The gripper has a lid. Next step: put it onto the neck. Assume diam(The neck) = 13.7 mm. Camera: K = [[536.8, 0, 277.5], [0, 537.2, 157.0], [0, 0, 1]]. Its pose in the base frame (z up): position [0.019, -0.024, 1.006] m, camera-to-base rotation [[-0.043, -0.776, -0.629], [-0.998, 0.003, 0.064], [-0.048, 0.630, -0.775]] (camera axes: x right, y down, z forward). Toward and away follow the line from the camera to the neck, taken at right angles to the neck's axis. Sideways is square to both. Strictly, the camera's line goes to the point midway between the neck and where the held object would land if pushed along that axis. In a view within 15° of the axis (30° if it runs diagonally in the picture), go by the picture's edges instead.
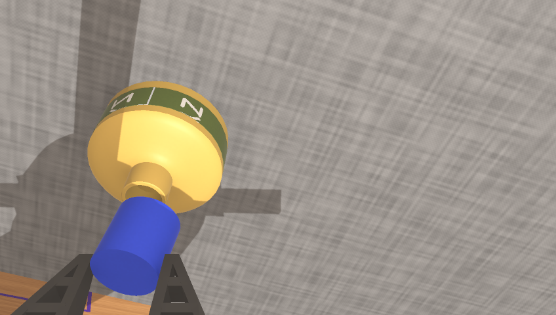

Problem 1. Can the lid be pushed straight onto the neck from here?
No. Swing the lid's rear end 5.6° to the right, pivoting on its leading end. Shift the lid 3.6 mm to the left and 4.3 mm nearer to the camera. Then guide it straight on.
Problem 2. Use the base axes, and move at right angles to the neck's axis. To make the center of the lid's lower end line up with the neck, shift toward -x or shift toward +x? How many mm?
5.4 mm +x
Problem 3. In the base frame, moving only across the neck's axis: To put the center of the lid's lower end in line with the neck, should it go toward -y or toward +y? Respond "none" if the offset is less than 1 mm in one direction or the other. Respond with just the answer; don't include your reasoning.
+y
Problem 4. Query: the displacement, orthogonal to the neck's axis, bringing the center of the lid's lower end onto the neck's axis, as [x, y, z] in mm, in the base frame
[5.4, 1.5, 0.0]
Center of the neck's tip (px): (143,198)
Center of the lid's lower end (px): (149,219)
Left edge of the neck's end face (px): (121,192)
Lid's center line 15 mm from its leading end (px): (131,257)
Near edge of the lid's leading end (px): (156,198)
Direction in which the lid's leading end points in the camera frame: [0.15, -0.62, 0.77]
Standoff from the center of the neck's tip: 3.3 mm
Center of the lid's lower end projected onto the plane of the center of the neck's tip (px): (152,211)
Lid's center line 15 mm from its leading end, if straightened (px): (137,257)
